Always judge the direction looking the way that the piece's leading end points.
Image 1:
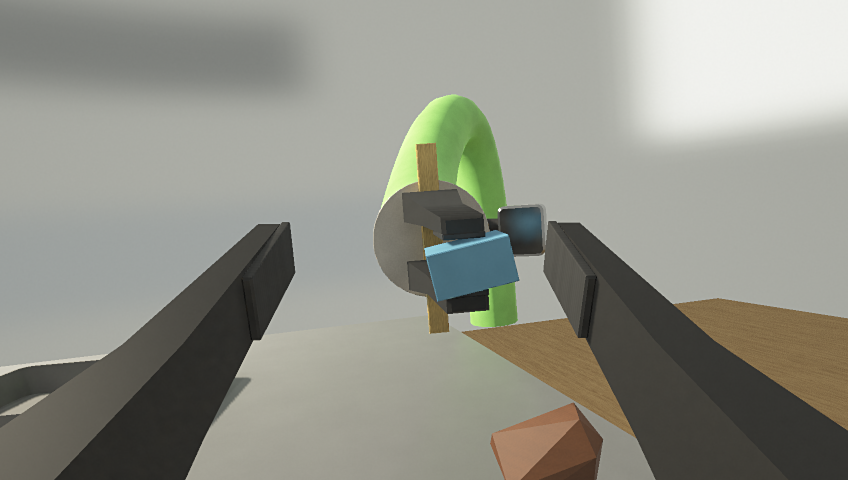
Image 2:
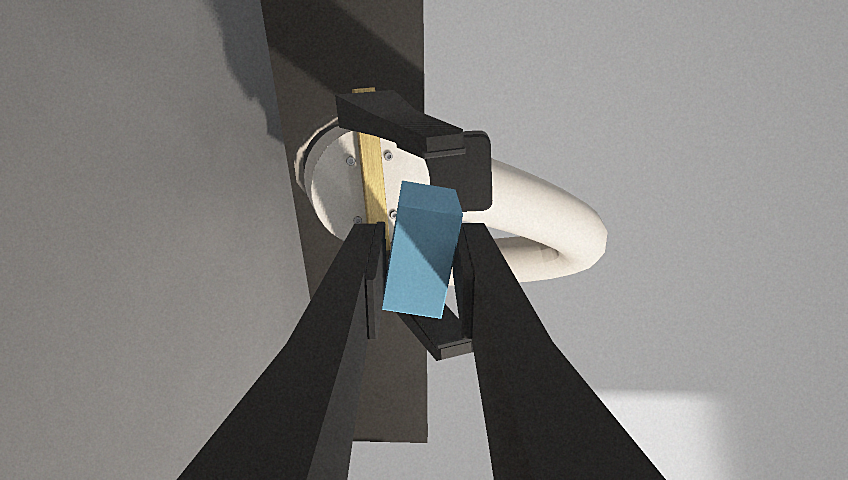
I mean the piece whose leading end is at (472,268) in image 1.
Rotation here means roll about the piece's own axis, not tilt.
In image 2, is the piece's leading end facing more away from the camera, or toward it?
Away

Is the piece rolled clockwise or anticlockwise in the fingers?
Clockwise
